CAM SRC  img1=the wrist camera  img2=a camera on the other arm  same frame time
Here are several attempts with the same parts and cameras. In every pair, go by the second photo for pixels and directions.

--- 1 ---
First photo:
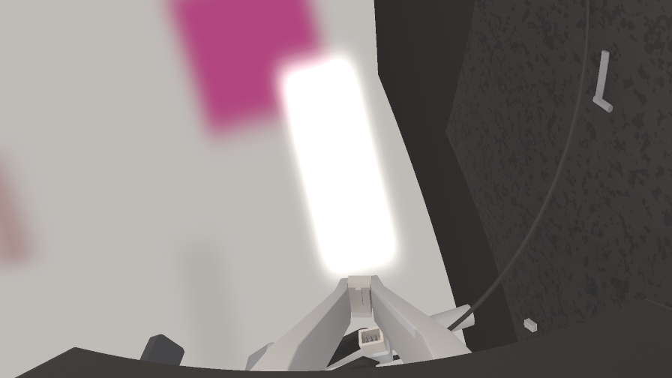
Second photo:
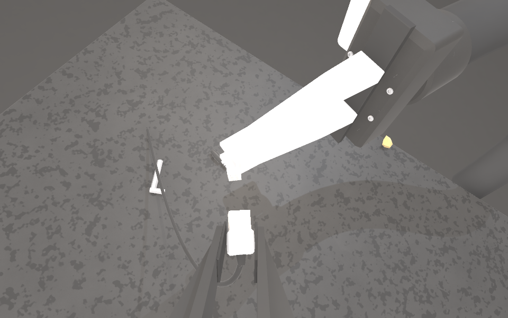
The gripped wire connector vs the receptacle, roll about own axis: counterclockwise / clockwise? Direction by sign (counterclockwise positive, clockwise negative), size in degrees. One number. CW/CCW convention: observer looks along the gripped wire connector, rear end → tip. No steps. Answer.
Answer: -8

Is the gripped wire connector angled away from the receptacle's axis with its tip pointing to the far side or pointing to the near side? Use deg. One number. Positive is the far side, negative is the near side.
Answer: -11

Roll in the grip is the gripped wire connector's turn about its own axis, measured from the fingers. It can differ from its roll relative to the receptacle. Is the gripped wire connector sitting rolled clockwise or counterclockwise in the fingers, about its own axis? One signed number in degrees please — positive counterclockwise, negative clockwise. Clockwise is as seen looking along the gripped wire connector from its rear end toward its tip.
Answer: -8

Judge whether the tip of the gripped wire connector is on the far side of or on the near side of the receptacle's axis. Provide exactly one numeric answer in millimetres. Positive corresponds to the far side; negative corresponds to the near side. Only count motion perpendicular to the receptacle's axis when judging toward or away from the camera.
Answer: 0.5

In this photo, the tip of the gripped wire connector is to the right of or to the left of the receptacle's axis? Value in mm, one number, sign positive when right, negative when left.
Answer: -1.4

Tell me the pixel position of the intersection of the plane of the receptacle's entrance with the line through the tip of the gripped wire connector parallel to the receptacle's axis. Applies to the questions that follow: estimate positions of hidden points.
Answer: (236, 212)

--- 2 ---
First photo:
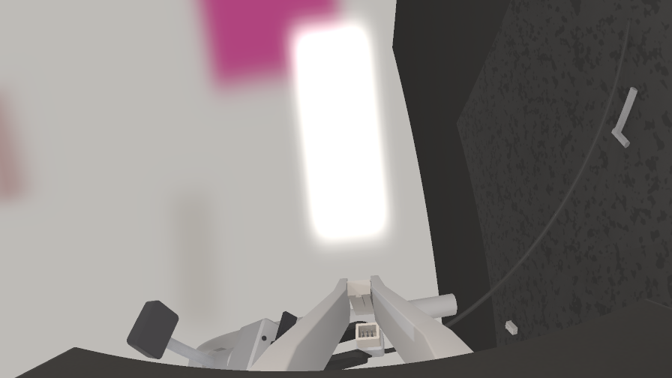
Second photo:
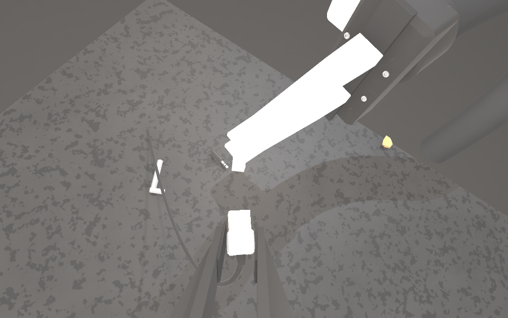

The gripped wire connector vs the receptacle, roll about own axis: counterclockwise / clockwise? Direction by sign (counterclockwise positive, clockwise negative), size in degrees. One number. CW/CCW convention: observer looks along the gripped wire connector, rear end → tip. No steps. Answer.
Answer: 0

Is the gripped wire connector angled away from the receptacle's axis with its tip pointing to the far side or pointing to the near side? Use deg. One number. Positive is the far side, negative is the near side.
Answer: 0

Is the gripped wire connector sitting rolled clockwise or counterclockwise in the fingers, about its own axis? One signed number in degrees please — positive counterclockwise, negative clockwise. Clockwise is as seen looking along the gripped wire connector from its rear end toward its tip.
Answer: -3

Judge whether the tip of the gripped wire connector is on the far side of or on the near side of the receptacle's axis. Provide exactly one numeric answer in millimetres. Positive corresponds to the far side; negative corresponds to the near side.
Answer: 2.4

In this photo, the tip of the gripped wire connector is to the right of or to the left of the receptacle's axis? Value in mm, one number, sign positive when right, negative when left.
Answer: 1.4

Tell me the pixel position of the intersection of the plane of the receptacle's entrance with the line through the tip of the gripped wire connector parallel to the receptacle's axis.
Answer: (240, 212)
